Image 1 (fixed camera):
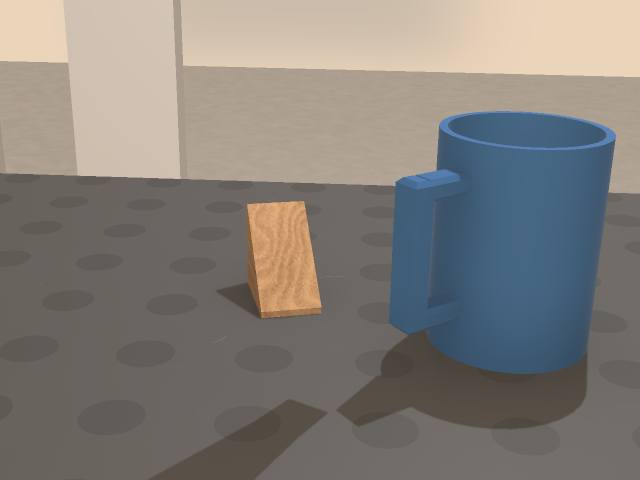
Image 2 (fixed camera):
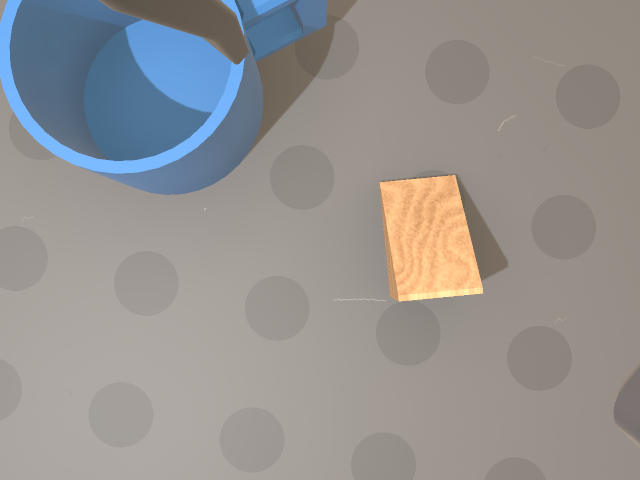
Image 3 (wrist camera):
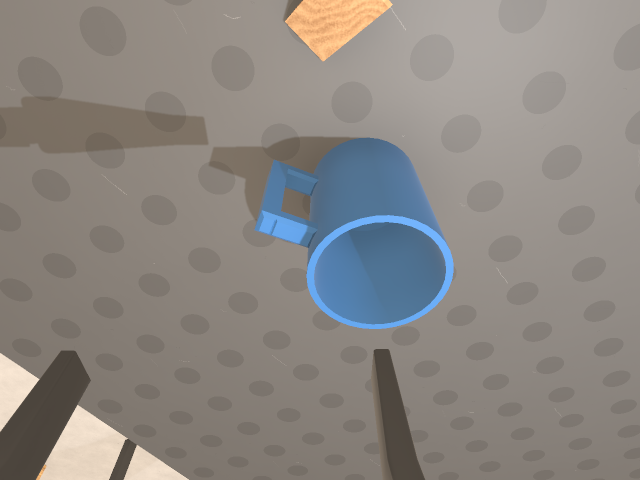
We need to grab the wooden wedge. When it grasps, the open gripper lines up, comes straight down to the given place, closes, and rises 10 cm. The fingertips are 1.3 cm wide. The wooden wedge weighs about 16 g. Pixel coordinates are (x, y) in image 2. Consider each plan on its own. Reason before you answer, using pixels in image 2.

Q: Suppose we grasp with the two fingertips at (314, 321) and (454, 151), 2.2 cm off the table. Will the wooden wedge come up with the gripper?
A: Way in: clear.
The fingers overlap it by 0.6 cm from their tips.
They meet a corner or a slope.
That's too steep for friction to hold.
Answer: No

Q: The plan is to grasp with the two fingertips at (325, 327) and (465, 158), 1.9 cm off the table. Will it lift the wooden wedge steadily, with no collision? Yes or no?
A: Way in: clear.
The fingers overlap it by 1.6 cm from their tips.
They meet a corner or a slope.
That's too steep for friction to hold.
Answer: No
